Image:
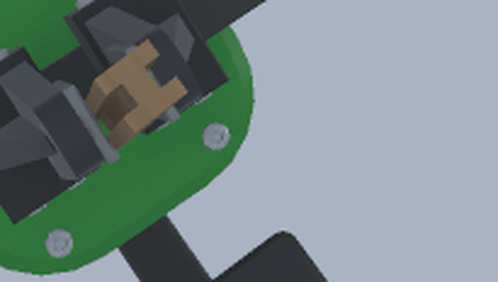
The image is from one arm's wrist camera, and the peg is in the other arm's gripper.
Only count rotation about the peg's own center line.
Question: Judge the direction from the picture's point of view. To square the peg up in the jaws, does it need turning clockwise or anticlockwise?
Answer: clockwise
